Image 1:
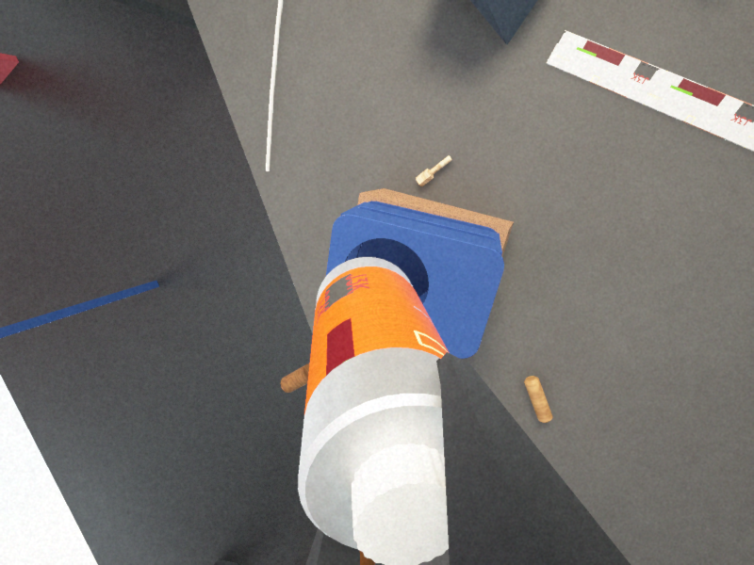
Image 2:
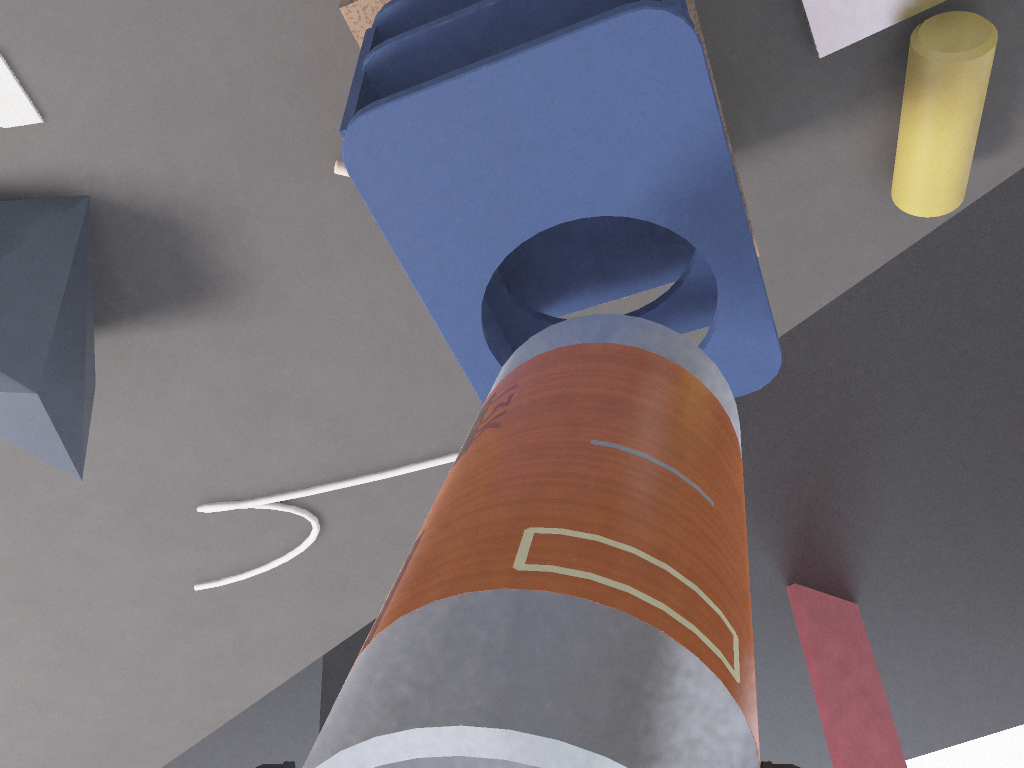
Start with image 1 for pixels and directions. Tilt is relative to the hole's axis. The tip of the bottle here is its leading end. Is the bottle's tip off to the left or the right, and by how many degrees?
The left, 22°
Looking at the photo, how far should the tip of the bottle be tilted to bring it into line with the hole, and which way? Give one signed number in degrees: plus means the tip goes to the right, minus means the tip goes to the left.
22°
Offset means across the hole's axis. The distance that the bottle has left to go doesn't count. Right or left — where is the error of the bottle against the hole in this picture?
Left
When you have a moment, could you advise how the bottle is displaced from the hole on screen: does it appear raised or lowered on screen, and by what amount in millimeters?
Raised, 0.8 mm
